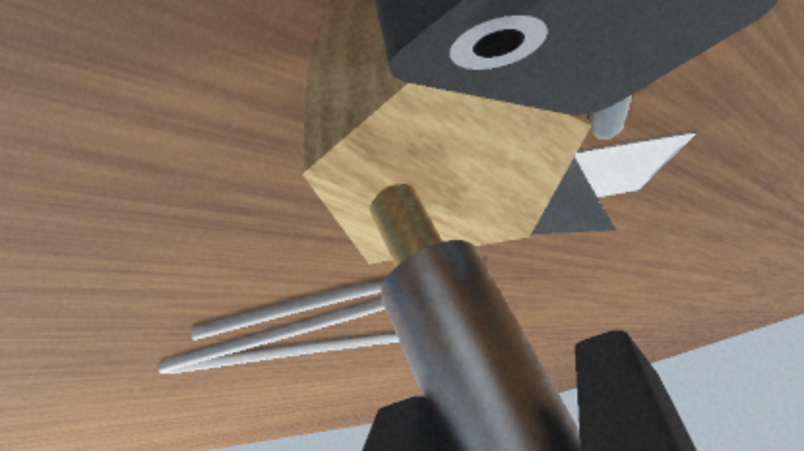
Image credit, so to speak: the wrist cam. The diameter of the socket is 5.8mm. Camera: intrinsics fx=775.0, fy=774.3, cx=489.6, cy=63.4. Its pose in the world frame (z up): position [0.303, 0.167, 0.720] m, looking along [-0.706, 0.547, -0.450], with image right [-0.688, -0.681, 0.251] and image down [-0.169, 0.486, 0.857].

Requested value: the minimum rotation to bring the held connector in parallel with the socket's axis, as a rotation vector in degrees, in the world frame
[-21, -2, 0]
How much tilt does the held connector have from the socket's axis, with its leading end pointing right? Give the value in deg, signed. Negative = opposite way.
-14
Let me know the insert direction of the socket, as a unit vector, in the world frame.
[0.00, 0.00, -1.00]
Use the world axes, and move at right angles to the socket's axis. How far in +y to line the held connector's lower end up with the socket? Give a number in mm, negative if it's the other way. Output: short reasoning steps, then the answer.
Move right ≈ 15.4 mm, along [-0.68, -0.74, 0.00]
Move away from the camera ≈ -10.1 mm, along [-0.74, 0.68, 0.00]
y: 15.4 × -0.74 + -10.1 × 0.68 = -18.3 mm
Answer: -18.3
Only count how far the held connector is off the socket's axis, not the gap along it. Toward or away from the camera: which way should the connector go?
Toward the camera
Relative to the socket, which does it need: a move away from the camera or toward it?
toward
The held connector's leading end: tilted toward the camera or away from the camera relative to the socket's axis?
Away
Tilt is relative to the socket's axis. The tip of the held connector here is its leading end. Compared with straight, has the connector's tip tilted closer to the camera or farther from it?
Farther from the camera.
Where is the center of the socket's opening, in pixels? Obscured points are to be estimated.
[498, 43]
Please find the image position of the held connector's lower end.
[390, 196]
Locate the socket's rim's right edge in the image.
[524, 36]
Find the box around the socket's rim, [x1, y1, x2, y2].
[472, 28, 524, 57]
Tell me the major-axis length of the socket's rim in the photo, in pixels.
54 px
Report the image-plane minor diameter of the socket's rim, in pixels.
25 px
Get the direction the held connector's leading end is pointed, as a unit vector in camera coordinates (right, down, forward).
[-0.45, -0.63, 0.64]
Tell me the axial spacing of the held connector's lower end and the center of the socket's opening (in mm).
9.9 mm
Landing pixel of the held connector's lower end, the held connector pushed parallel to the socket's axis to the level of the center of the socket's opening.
[373, 116]
